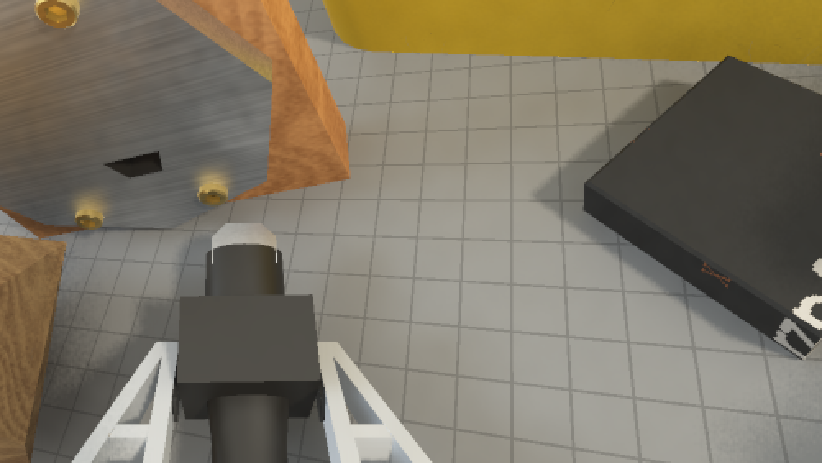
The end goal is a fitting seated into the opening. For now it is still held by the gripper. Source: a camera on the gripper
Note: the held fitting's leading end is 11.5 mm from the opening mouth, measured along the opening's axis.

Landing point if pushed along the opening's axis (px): (244, 178)
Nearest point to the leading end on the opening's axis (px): (130, 215)
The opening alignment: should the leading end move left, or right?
Left
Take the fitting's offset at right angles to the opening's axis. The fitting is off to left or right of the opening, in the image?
Right
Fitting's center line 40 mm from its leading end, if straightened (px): (236, 451)
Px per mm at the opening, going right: 4.9
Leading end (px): (243, 227)
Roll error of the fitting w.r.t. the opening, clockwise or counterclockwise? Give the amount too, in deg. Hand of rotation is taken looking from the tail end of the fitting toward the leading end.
Clockwise, 23°
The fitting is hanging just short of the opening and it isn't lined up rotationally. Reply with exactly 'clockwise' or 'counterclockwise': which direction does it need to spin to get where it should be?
counterclockwise
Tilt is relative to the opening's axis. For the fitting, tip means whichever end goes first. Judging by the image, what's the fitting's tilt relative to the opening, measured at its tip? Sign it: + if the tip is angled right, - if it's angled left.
-3°
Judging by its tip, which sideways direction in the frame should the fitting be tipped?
Right
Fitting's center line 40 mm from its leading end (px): (249, 450)
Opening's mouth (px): (138, 166)
